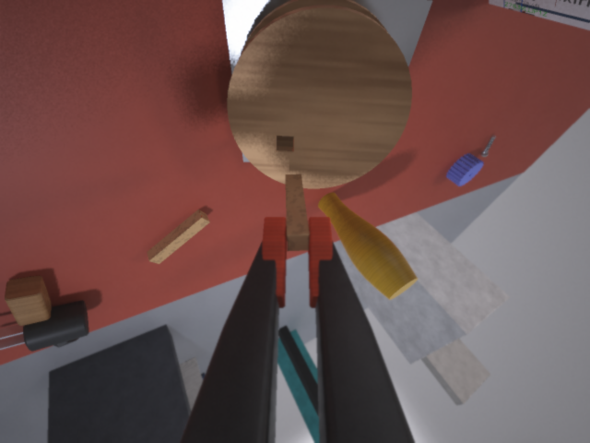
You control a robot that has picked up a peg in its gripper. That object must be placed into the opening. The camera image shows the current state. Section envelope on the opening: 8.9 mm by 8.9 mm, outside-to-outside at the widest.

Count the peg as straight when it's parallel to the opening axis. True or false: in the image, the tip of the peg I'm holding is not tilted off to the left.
False
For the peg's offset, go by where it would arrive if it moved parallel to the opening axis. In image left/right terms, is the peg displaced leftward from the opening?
No
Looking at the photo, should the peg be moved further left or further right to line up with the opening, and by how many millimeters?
Further left, 5.4 mm
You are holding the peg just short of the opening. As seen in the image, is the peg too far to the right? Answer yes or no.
Yes
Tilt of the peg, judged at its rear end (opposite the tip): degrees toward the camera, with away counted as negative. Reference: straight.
13°
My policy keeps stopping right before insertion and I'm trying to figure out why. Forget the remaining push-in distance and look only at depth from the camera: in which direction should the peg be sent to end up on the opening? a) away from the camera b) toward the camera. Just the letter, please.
b
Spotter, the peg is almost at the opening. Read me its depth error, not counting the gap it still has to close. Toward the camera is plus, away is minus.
-15.6 mm
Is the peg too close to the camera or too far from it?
Too far
